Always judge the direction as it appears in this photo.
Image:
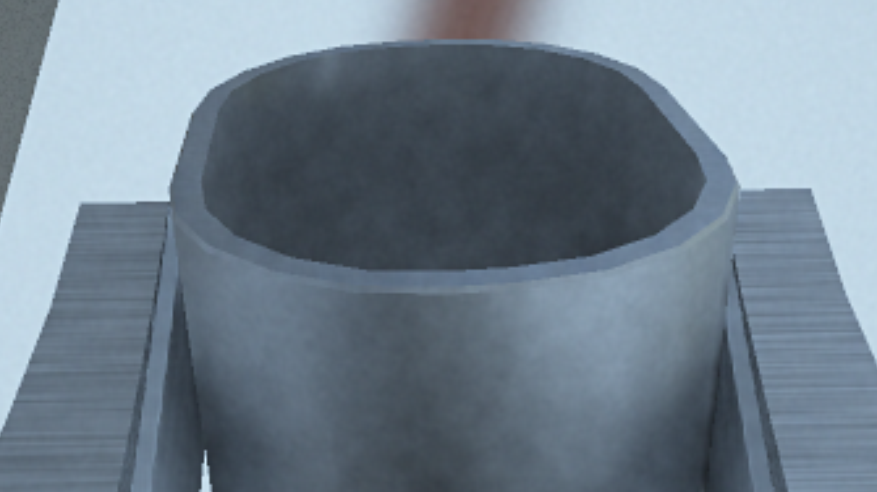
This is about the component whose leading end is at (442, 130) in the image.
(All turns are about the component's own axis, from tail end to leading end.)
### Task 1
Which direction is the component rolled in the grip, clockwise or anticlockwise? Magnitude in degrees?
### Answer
anticlockwise, 5 degrees
